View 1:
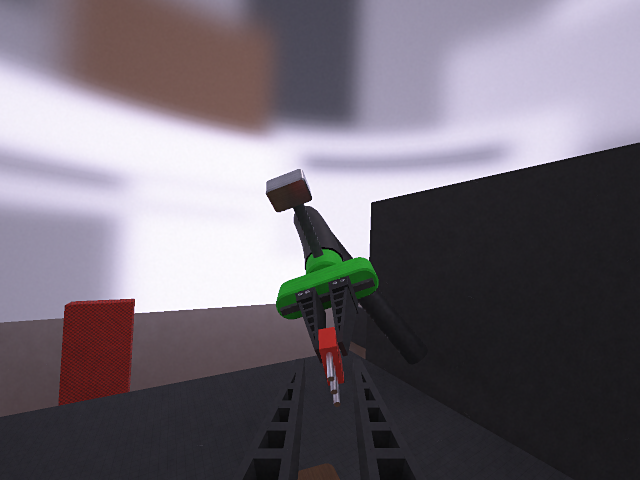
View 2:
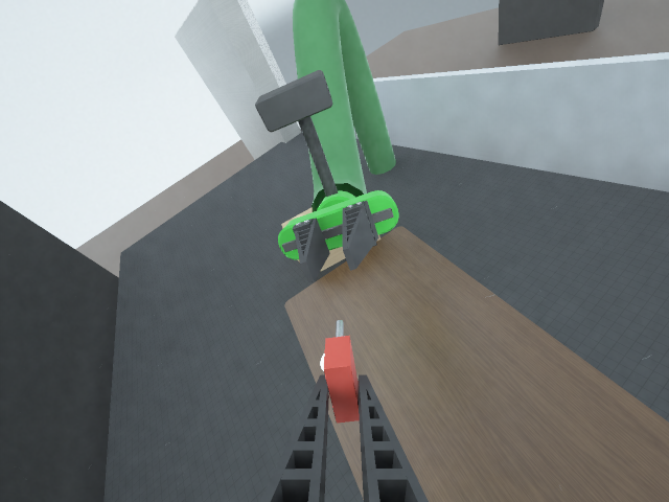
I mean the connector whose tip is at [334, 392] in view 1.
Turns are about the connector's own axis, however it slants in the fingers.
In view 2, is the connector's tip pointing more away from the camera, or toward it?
Away
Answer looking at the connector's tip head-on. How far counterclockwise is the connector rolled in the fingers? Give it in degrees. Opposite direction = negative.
-8.7
